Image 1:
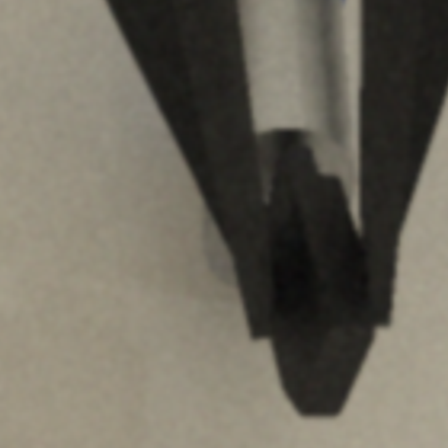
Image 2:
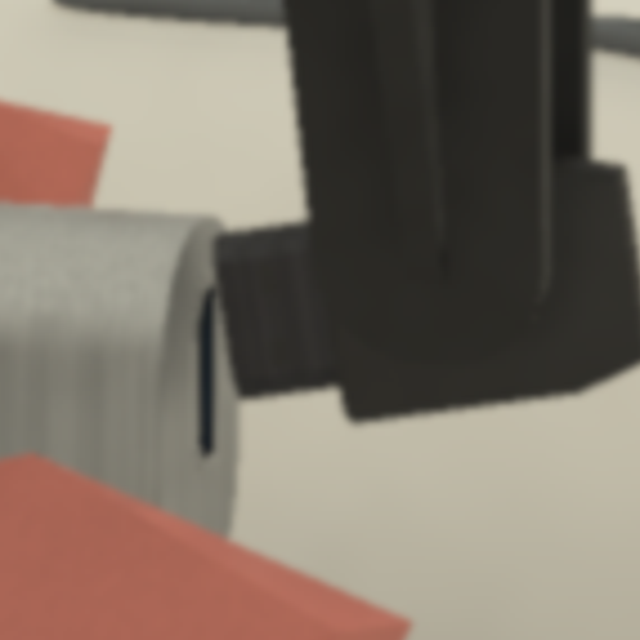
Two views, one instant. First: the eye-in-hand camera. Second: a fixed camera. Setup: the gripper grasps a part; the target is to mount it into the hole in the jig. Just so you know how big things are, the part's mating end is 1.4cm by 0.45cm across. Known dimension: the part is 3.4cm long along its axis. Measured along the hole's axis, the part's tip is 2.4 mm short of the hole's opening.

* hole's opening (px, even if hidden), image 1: (286, 206)
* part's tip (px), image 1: (283, 190)
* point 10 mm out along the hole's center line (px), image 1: (290, 263)
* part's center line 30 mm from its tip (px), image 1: (327, 350)
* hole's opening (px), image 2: (205, 374)
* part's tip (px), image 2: (227, 318)
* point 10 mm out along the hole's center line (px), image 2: (322, 381)
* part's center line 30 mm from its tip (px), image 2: (585, 269)
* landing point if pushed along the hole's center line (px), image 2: (199, 316)
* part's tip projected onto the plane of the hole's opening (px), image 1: (282, 177)

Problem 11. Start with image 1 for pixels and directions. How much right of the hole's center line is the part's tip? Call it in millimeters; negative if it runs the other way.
-0.3

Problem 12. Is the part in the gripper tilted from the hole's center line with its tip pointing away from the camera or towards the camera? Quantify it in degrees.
away, 8°

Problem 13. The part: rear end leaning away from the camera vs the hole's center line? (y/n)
no

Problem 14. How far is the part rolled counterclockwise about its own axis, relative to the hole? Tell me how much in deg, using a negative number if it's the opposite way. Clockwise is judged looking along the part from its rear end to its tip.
-2

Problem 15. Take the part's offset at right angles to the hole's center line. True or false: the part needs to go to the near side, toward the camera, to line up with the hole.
False

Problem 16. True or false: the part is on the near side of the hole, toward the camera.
True

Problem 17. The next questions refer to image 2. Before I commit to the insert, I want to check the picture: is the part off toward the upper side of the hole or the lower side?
It's off toward the upper side in the picture.

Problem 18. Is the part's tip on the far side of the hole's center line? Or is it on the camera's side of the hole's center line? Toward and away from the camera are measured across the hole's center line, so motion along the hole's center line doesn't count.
camera's side

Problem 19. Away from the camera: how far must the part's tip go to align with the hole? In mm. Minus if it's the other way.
+3.0
